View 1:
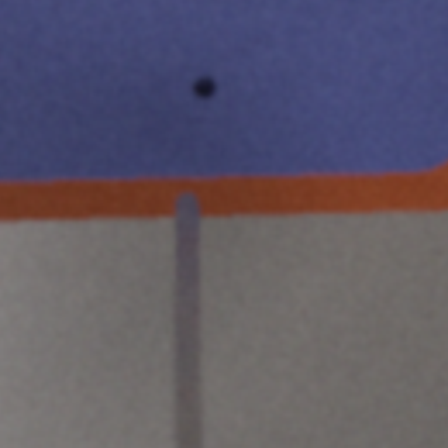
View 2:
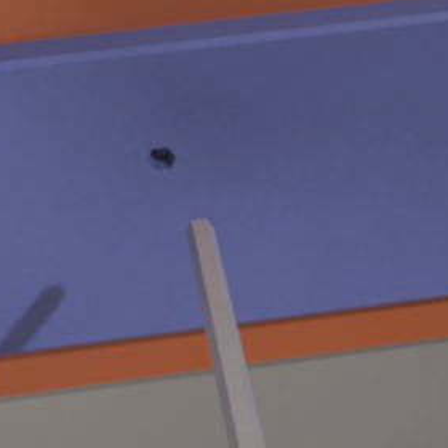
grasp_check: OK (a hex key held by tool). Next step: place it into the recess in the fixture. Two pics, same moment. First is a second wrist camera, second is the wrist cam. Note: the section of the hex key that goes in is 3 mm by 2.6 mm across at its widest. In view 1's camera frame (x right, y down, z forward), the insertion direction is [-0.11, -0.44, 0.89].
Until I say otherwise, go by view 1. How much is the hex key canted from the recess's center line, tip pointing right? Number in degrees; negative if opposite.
4
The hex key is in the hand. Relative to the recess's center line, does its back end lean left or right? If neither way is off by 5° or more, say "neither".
neither
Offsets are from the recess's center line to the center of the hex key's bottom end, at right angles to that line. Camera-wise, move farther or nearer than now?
Nearer
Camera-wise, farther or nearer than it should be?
Farther
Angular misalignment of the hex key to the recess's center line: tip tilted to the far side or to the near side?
Near side
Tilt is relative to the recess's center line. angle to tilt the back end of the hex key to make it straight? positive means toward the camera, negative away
+4°
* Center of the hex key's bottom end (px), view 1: (187, 200)
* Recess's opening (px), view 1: (205, 88)
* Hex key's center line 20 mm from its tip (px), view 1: (187, 301)
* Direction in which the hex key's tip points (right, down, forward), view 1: [-0.05, -0.51, 0.86]
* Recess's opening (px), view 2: (160, 159)
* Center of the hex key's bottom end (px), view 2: (199, 229)
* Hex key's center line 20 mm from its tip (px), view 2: (220, 325)
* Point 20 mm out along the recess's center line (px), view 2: (165, 249)
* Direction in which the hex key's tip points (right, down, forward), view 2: [-0.20, -0.32, 0.93]
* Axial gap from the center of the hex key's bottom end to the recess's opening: 23.7 mm
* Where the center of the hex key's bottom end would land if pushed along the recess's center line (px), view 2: (190, 124)
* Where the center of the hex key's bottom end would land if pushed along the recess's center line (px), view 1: (177, 115)
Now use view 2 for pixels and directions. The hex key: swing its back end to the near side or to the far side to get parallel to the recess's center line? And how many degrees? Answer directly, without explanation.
4° to the far side
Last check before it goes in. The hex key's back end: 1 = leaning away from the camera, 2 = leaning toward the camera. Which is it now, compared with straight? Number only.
2
